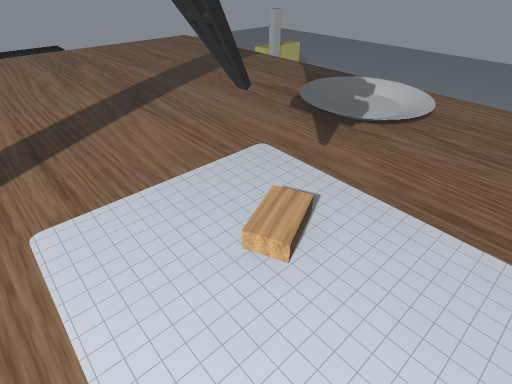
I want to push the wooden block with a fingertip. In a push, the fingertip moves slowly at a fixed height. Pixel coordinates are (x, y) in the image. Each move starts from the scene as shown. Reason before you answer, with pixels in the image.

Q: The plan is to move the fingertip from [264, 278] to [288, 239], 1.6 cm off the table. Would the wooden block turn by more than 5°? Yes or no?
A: Center of mass: [279, 220]
Looking along the push, its line passes 1.8 cm right of the center of mass.
Pushing on the right turns it counterclockwise.
Answer: Yes

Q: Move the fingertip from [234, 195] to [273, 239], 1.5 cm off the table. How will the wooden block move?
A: Center of mass: [279, 220]
Looking along the push, its line passes 2.2 cm right of the center of mass.
Pushing on the right turns it counterclockwise.
Answer: It slides, and turns counterclockwise by about 35° (seen from above).

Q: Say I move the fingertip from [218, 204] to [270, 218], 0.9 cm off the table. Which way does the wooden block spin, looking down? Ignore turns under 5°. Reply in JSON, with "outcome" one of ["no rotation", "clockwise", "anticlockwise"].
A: Center of mass: [279, 220]
Looking along the push, its line passes 0.1 cm left of the center of mass.
That leaves almost no lever to turn it.
Answer: {"outcome": "no rotation"}
